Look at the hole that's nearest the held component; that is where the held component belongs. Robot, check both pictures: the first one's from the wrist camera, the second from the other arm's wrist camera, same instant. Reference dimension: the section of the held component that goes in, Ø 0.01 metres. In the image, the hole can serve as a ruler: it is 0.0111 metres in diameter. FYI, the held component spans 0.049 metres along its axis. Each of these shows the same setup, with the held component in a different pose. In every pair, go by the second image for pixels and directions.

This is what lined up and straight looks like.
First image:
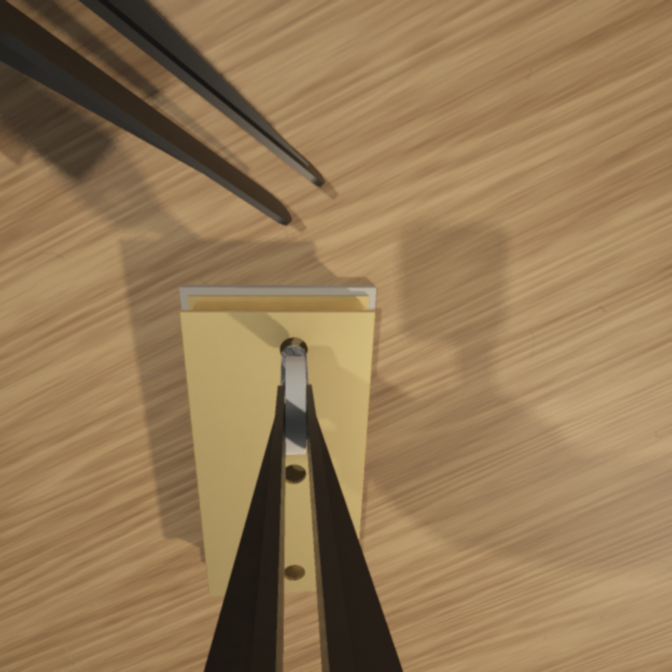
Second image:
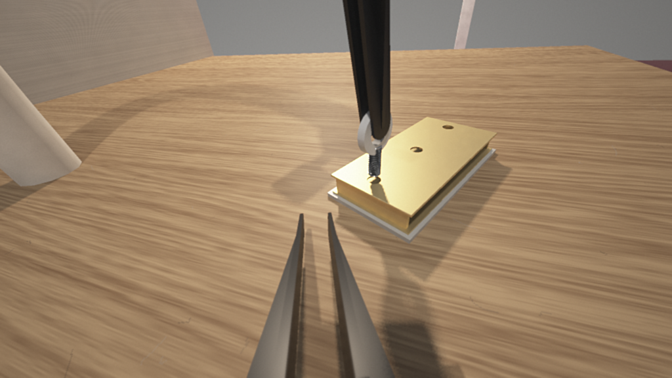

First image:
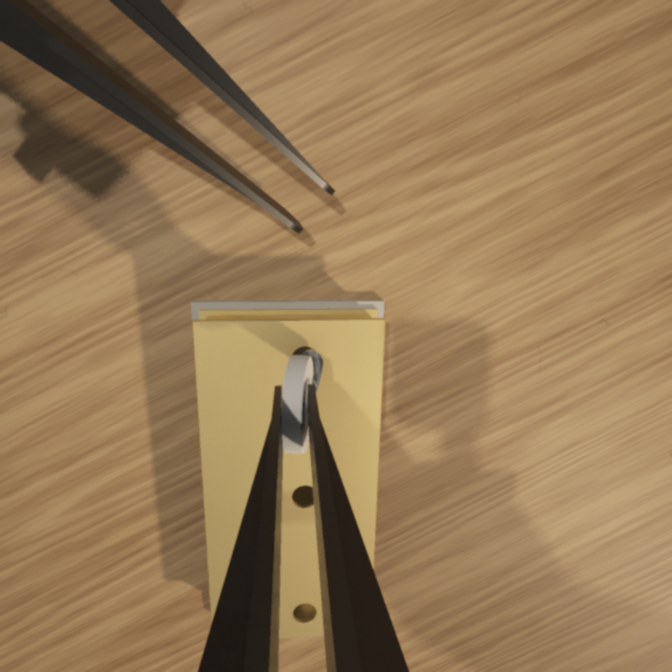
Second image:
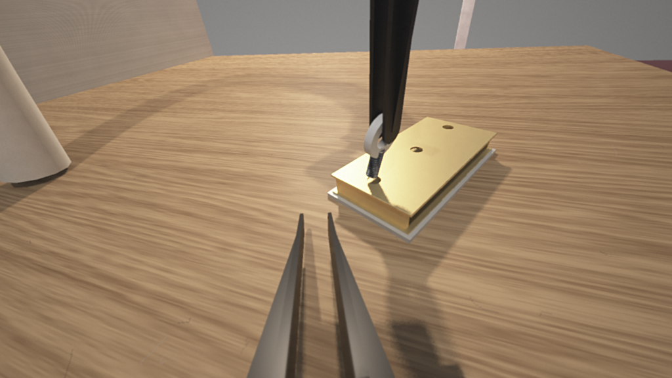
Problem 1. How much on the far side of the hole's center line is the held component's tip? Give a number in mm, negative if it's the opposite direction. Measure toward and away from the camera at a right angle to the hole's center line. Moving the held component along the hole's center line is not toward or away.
0.9
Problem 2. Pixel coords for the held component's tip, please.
(371,174)
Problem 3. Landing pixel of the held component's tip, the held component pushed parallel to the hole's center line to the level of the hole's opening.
(371,179)
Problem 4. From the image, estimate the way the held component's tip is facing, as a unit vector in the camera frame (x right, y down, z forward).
[-0.11, 0.75, 0.65]

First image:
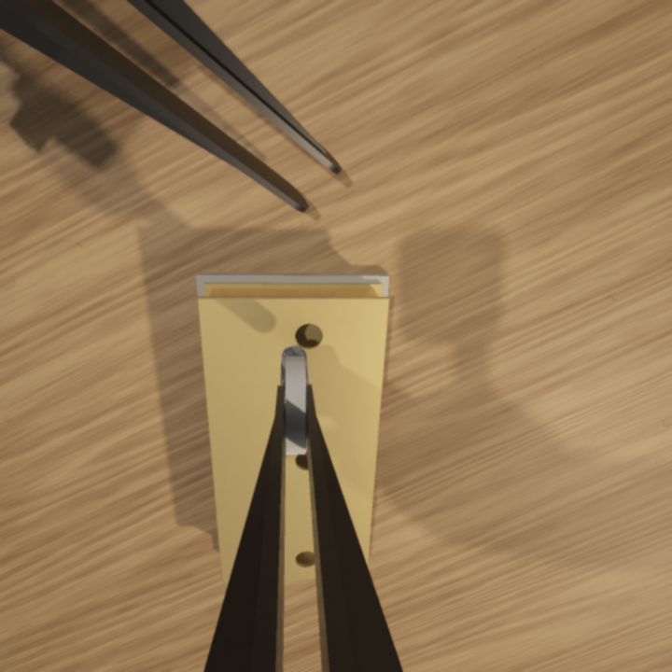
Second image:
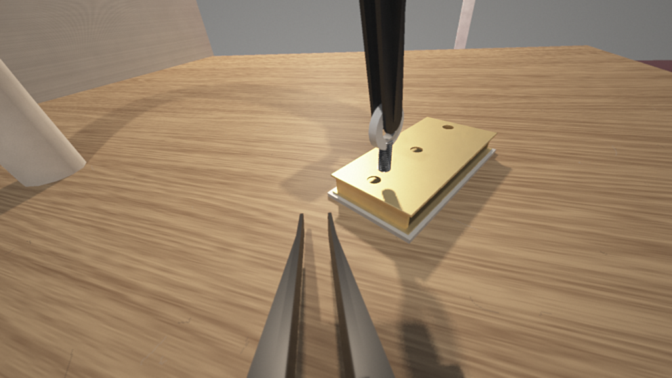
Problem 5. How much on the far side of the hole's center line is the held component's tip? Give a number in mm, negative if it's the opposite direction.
-0.5
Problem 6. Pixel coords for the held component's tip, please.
(384,169)
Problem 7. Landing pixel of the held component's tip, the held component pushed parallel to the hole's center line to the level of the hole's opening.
(383,180)
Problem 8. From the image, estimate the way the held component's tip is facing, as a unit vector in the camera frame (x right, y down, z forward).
[0.07, 0.80, 0.60]

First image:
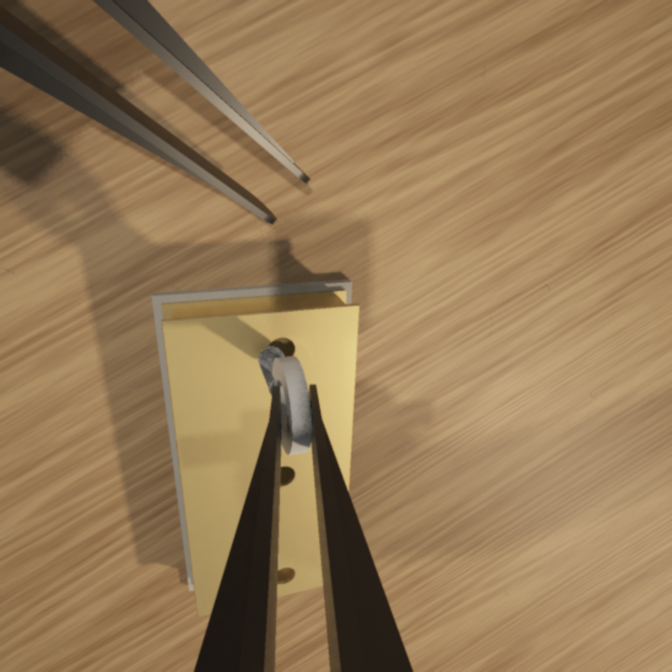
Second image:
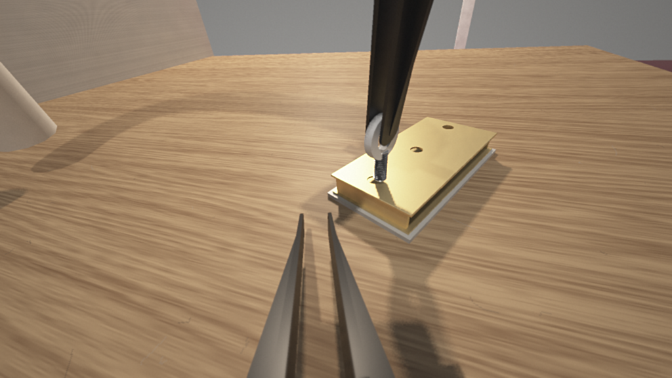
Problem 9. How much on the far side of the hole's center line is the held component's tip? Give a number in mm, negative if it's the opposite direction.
-1.9
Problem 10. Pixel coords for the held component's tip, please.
(380,178)
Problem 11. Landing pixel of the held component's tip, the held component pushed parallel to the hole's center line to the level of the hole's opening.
(379,181)
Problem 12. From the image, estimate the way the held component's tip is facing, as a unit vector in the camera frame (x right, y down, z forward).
[0.07, 0.80, 0.60]

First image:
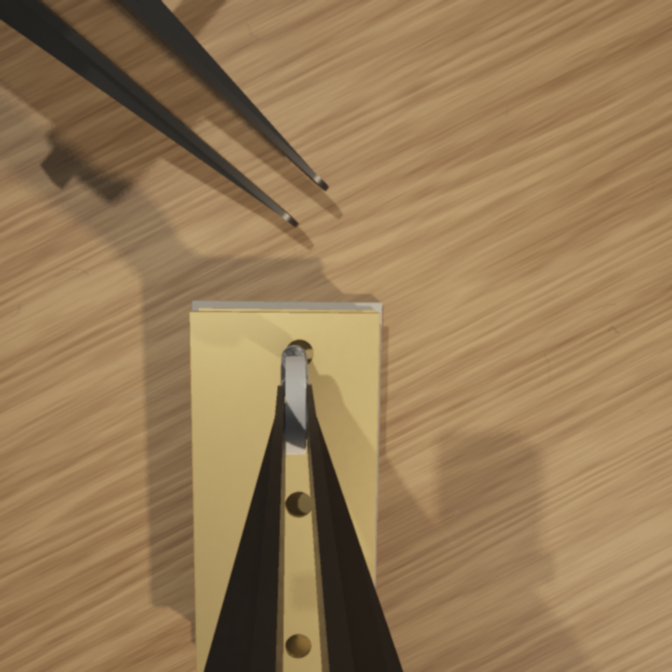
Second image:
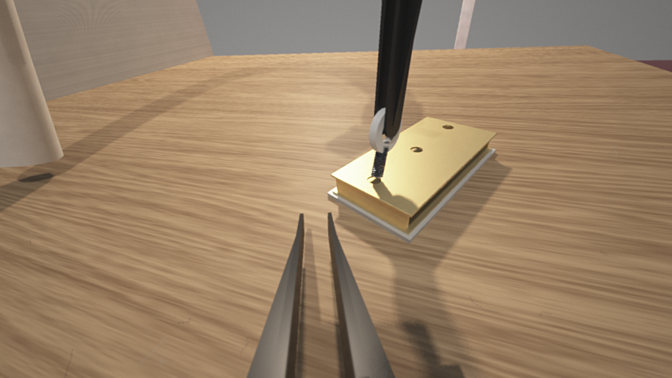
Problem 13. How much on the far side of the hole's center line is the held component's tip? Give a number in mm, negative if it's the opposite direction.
-0.7
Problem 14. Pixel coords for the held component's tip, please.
(376,175)
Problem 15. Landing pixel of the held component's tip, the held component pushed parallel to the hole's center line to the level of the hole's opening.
(376,180)
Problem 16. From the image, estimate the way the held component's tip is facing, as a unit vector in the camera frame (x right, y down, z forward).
[-0.12, 0.92, 0.36]

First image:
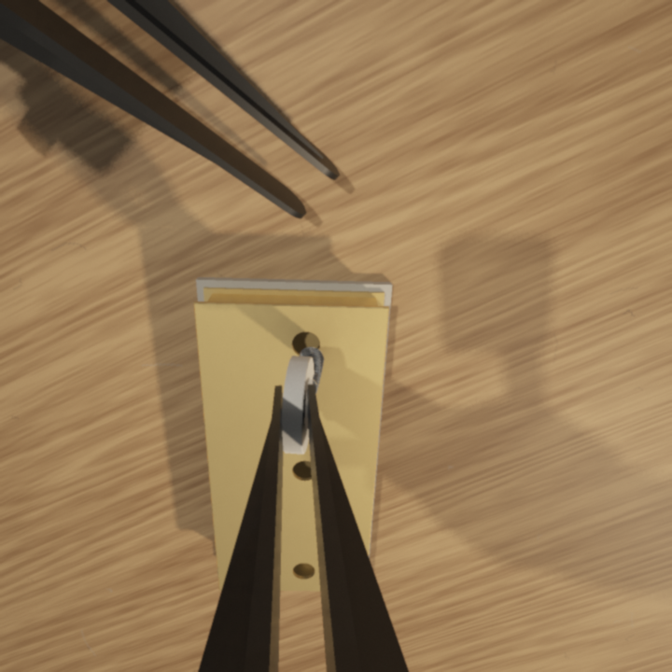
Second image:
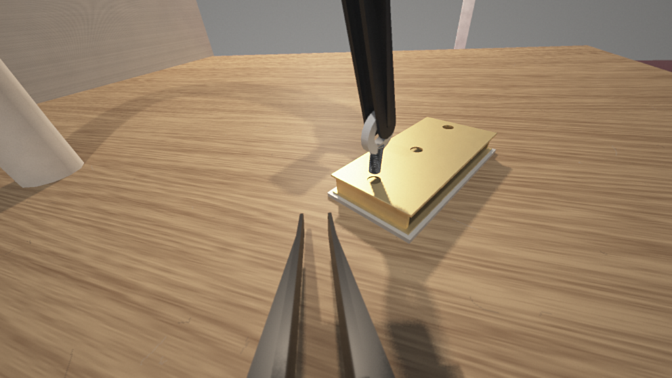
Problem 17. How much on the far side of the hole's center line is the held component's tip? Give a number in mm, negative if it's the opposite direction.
3.9
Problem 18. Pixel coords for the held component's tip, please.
(374,171)
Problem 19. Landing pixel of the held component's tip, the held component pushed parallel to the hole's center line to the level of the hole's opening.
(374,176)
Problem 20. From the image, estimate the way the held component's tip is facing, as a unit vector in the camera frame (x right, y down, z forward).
[0.01, 0.75, 0.66]
